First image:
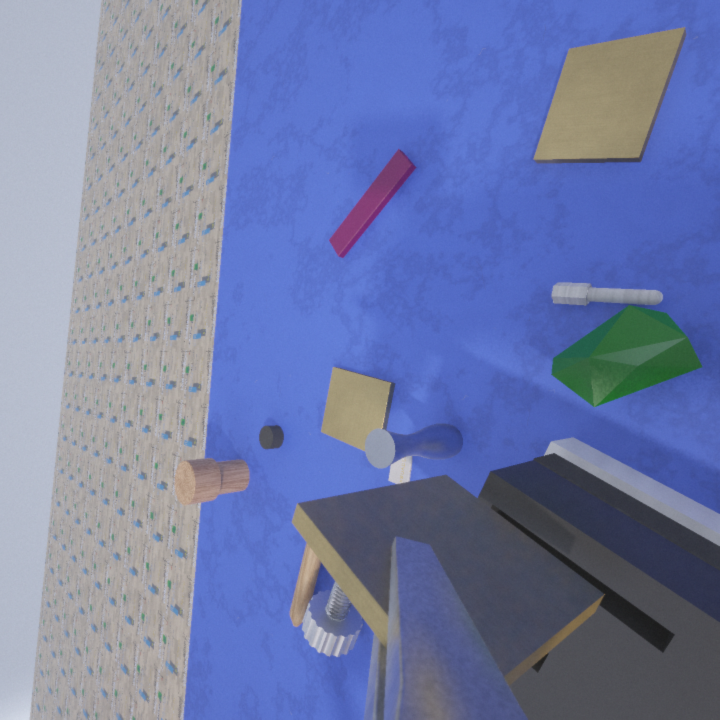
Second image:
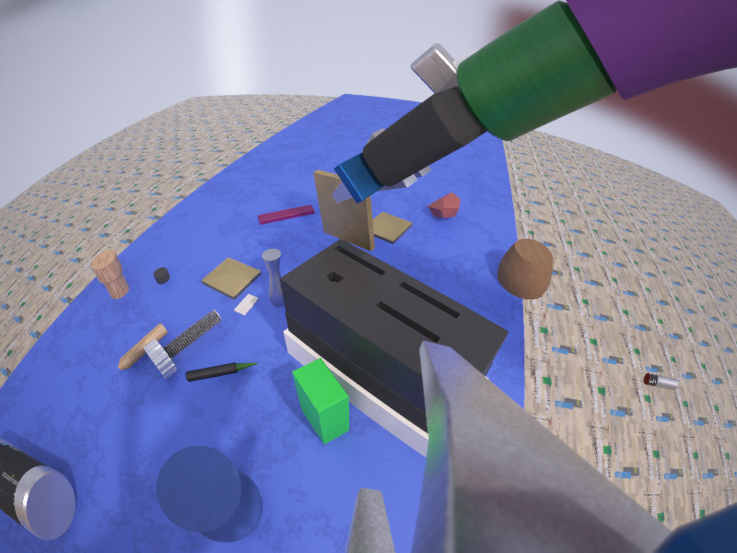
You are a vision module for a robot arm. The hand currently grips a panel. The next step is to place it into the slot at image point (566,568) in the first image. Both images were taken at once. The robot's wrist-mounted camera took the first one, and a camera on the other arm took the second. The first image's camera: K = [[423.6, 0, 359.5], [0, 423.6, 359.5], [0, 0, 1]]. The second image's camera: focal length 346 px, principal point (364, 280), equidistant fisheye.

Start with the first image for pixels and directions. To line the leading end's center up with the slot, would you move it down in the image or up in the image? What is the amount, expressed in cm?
0.99 cm down

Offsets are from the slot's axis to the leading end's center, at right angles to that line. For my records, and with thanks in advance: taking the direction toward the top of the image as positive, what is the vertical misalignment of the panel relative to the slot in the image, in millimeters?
+9.9 mm

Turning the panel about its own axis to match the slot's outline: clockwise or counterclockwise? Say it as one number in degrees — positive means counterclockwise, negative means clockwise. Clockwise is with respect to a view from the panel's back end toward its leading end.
-1

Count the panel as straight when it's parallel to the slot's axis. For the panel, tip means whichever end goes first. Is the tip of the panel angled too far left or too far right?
Too far right
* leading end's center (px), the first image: (510, 533)
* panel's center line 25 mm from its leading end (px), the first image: (457, 554)
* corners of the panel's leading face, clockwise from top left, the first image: (446, 474), (604, 594), (595, 612), (441, 488)
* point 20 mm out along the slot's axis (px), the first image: (542, 591)
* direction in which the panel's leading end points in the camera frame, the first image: [0.75, 0.06, 0.66]
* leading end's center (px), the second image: (348, 240)
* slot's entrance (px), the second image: (358, 259)
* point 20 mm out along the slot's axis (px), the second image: (359, 240)
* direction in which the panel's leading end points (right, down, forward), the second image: [0.08, 0.74, 0.67]
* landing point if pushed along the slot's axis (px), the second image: (348, 250)
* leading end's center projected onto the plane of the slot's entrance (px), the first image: (524, 525)

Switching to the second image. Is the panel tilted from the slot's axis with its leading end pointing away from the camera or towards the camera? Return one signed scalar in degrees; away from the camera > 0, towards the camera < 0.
-1

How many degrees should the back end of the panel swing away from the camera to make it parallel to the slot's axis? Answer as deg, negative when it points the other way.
-1
